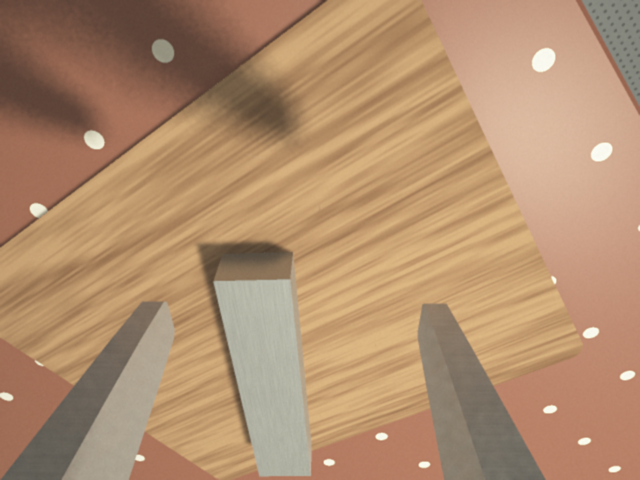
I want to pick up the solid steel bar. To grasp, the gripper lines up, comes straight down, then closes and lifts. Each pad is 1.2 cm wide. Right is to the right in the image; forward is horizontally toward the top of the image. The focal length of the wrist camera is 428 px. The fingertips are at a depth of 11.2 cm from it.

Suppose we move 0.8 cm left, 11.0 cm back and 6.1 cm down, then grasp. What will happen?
It's held firmly, and lifts cleanly.

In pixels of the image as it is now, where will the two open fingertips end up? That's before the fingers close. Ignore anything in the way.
[232, 384] and [356, 386]
